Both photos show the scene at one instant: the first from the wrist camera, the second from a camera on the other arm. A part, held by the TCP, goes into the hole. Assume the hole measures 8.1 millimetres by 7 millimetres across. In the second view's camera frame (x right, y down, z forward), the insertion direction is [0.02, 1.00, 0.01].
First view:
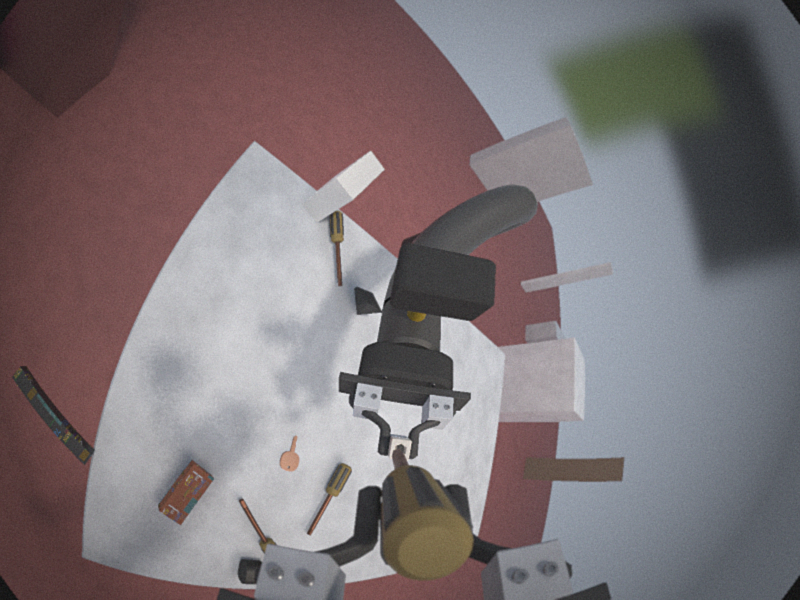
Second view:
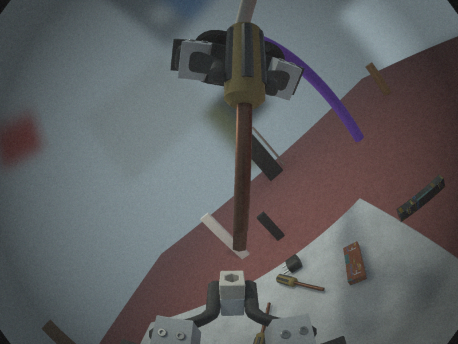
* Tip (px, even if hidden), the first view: [397, 454]
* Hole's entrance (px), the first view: [400, 449]
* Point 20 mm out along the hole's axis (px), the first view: [404, 455]
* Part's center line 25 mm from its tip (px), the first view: [400, 463]
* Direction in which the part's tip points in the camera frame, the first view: [-0.07, 0.31, 0.95]
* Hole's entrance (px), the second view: [232, 277]
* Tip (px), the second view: [239, 248]
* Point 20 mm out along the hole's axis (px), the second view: [231, 243]
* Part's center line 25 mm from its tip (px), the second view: [241, 198]
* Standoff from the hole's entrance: 17 mm
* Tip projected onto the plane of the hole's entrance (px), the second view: [239, 277]
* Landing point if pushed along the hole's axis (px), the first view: [394, 449]
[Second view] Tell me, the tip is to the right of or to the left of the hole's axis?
Right
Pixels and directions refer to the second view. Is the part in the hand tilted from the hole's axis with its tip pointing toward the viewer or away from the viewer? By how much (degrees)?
0 degrees
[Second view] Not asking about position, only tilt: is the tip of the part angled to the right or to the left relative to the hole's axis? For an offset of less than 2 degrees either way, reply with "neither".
Left
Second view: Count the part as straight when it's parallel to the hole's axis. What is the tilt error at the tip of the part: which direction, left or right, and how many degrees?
Left, 3°
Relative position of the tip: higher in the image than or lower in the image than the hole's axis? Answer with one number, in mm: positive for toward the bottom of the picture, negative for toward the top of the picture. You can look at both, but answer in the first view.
-1
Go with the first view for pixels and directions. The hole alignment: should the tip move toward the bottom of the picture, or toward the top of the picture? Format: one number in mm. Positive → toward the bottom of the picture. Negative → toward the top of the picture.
+1
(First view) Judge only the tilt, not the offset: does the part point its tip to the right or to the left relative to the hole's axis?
Right
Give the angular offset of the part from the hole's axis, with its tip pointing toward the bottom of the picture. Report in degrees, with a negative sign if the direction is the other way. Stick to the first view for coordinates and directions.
0
